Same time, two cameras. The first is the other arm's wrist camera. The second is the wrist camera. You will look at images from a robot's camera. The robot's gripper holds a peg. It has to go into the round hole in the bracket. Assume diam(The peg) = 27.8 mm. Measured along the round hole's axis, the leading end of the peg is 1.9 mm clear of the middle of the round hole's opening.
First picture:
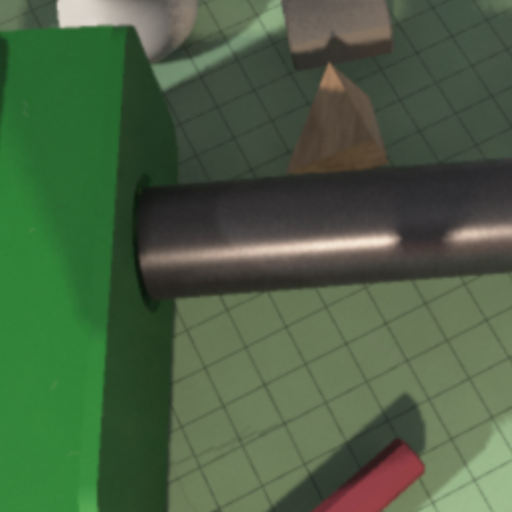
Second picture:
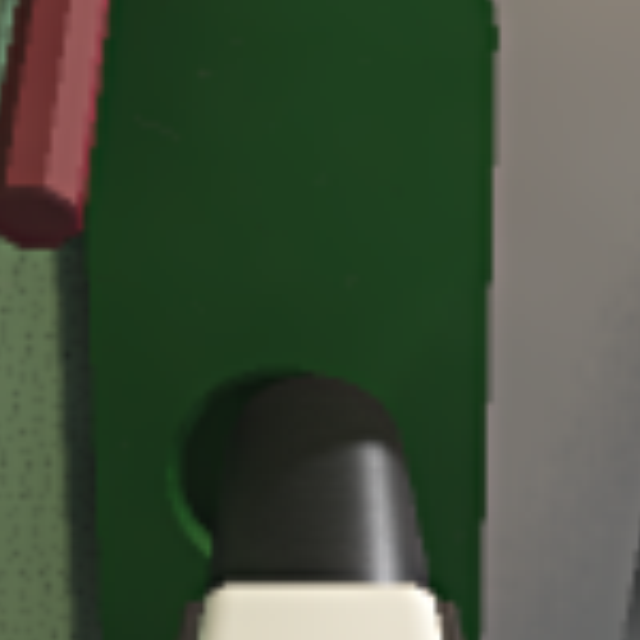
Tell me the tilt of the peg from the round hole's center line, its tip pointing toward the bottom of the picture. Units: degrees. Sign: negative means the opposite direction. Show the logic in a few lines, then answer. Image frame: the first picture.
Tip at (151, 243)
50 mm back along its center line: (355, 227)
If it were straight, that would be at (355, 232)
The difference has a component of 4.7 px toward the top of the picture
At about 4.13 px/mm, that's 4.7 / 4.13 = 1.1 mm
Its back end leans asin(1.1 / 50) = 1° that way, so its tip points toward the bottom of the picture
=> 1
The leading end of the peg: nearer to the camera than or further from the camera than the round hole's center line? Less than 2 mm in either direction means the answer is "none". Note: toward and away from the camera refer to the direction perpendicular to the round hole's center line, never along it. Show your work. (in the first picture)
The first picture: tip at (151, 243), round hole at (149, 243)
The second picture: tip at (314, 461), round hole at (278, 475)
Let g be the gap along the axis, d the offset away from the first picture's camera, and s the offset downward in the first picture
s ≈ 0.1 mm
In the first picture it looks 0.5 mm out along the axis: 0.98 g + 0.22 d = 0.5
In the second picture it looks 5.4 mm across the axis (right is positive): -0.86 d - 0.51 s = 5.4
Solving: g = 1.9 mm, d = -6.3 mm
=> nearer
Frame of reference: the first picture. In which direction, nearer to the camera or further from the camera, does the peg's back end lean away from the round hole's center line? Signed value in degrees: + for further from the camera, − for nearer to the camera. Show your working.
If it were straight, the peg would be seen about 77° from end-on
It's seen about 77° from end-on
Its back end leans 77 - 77 = 0°
=> 0
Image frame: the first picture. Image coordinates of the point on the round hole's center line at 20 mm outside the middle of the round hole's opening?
(229, 239)
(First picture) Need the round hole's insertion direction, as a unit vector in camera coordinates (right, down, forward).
[-1.00, 0.05, 0.02]
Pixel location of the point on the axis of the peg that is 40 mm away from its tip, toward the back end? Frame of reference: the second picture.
(316, 558)
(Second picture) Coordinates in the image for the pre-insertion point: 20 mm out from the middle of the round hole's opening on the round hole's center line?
(275, 517)
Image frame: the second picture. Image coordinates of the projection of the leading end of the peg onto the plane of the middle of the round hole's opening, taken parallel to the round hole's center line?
(314, 457)
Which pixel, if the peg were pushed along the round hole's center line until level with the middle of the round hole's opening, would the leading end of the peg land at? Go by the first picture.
(143, 244)
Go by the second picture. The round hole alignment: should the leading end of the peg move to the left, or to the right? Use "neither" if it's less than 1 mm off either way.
left
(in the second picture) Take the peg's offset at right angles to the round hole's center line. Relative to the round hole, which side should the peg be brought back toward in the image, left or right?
Left
